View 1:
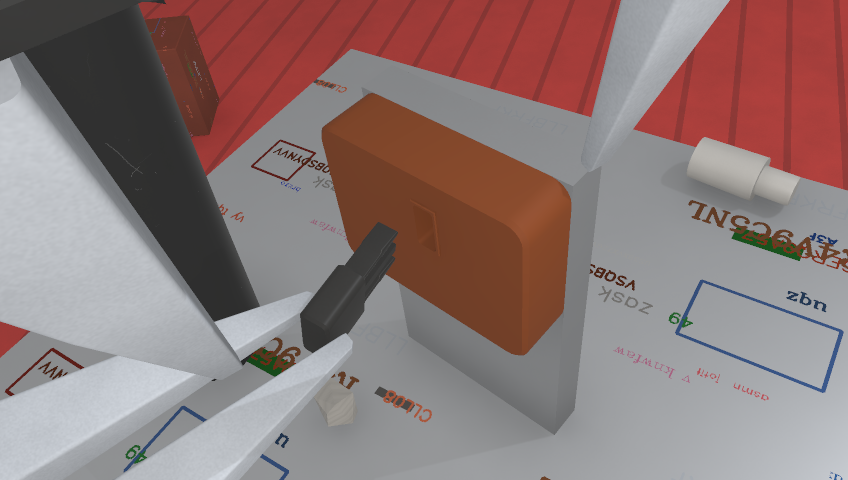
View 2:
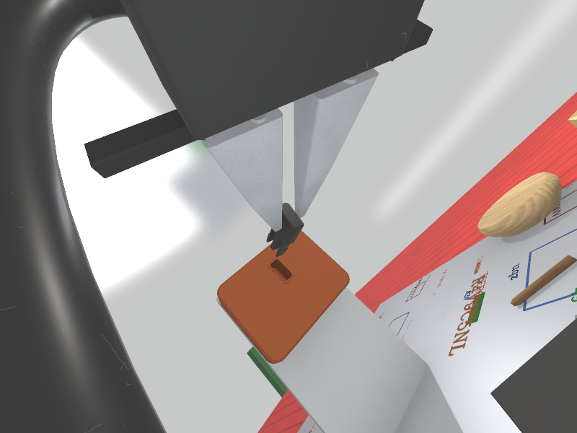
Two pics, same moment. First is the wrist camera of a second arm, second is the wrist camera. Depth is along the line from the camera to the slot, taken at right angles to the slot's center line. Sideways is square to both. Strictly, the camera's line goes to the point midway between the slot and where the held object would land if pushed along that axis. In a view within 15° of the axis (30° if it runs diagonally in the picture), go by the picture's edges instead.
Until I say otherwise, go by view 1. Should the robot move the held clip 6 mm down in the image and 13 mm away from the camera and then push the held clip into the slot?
No. Swing the held clip's rear end 10° up in the image and 6° away from the camera, pivoting on its leading end. Twist it 13° counterclockwise, as seen from its rear end. Then make that move, and slide it straight in.
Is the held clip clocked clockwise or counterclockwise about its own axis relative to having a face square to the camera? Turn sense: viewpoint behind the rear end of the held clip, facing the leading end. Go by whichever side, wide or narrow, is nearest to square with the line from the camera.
counterclockwise
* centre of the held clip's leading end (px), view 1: (386, 241)
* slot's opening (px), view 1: (424, 229)
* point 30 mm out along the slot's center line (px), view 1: (369, 278)
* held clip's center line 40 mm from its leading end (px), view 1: (321, 328)
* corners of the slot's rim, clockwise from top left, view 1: (412, 204), (431, 214), (436, 253), (418, 242)
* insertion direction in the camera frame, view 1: [0.66, -0.60, 0.46]
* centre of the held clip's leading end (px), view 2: (275, 247)
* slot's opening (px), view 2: (281, 269)
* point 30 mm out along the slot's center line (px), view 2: (285, 256)
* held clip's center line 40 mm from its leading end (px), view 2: (289, 218)
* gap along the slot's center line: 21 mm
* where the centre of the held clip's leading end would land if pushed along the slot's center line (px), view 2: (272, 257)
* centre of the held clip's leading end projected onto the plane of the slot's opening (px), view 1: (426, 206)
